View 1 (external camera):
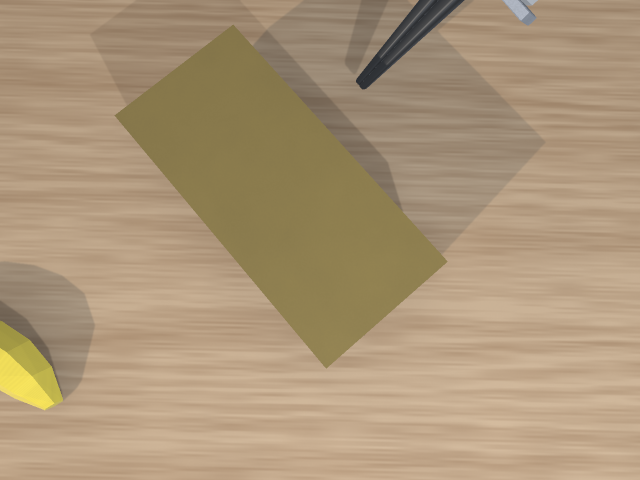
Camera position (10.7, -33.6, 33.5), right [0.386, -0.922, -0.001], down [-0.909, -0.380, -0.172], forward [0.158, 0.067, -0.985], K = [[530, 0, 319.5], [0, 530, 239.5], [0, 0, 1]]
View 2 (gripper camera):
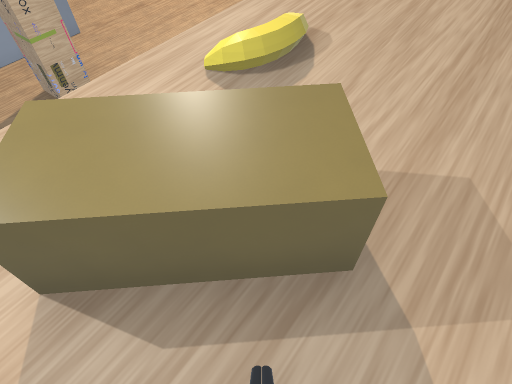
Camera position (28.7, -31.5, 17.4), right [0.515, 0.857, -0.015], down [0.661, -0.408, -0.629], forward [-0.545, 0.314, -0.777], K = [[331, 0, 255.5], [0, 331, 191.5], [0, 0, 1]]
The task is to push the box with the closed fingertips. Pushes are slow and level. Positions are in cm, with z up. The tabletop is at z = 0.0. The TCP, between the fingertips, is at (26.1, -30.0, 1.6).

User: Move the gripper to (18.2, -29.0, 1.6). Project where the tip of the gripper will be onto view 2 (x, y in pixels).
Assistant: (203, 227)

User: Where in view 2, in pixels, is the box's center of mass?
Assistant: (192, 187)

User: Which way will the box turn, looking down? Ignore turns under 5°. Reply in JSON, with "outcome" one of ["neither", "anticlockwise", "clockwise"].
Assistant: {"outcome": "neither"}

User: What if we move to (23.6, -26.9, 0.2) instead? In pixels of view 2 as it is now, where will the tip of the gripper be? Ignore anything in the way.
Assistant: (285, 296)
